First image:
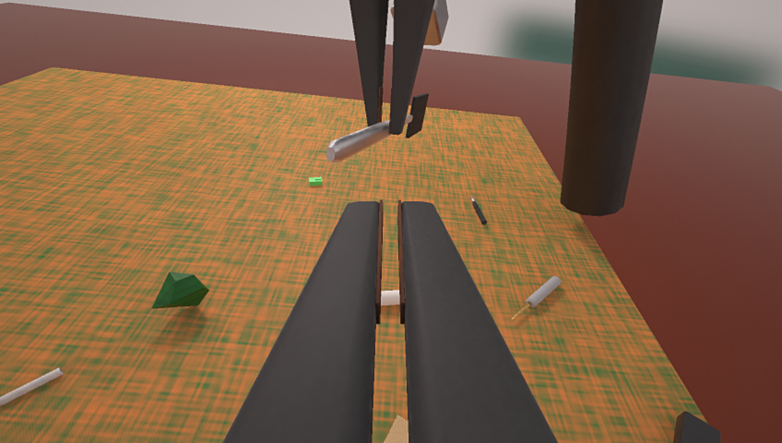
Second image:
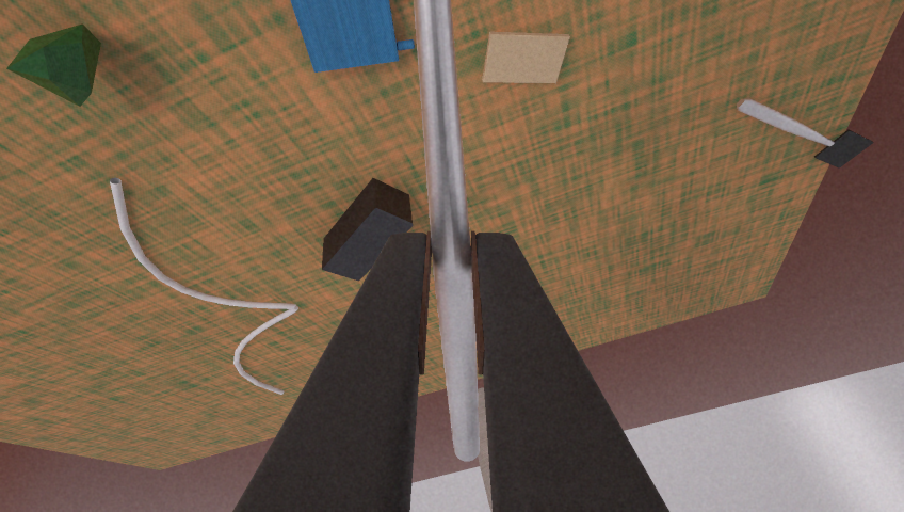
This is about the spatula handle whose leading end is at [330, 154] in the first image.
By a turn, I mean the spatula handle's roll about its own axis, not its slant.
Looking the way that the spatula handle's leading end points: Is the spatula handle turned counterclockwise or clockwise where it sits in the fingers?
Counterclockwise
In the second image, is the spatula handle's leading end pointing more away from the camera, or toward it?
Away
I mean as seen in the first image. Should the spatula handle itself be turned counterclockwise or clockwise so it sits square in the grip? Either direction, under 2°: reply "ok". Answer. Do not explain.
Counterclockwise
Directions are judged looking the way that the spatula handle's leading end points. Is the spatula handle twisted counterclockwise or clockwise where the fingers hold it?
Counterclockwise
